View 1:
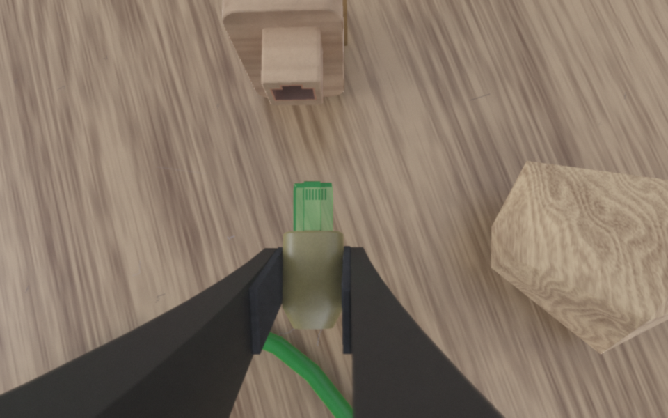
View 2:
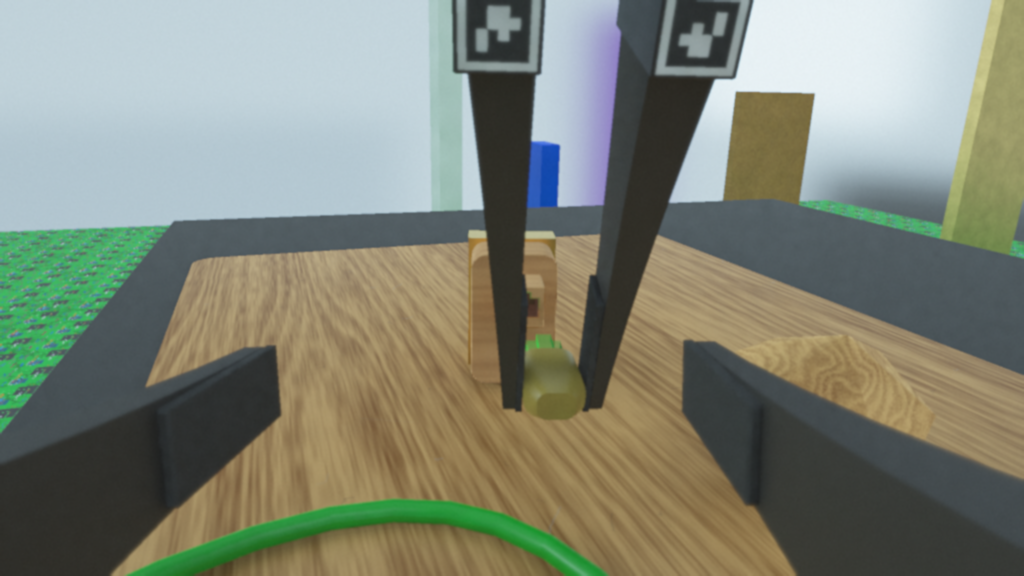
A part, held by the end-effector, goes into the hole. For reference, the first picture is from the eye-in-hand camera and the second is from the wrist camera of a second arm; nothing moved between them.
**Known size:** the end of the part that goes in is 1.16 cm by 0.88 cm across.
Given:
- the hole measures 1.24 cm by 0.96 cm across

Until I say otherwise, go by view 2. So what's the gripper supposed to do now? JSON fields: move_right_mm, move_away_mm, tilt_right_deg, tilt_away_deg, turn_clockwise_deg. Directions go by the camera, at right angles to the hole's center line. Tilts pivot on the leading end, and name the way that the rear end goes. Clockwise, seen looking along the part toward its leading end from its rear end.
{"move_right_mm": -4.1, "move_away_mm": -6.9, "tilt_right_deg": 0, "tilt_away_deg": 0, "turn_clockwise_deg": 0}
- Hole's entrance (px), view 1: (293, 94)
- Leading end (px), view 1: (313, 185)
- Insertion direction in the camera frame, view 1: [-0.01, -0.98, 0.17]
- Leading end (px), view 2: (542, 349)
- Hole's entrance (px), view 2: (522, 307)
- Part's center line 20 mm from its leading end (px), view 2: (548, 373)
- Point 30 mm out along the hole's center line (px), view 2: (527, 336)
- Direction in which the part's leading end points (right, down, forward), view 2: [-0.05, -0.29, 0.96]
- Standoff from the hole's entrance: 27.4 mm
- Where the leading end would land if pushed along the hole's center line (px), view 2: (536, 321)
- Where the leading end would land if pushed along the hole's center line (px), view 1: (313, 101)

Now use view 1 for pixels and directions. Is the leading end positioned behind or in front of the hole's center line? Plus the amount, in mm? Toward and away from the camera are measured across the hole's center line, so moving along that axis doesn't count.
Behind, 5.1 mm
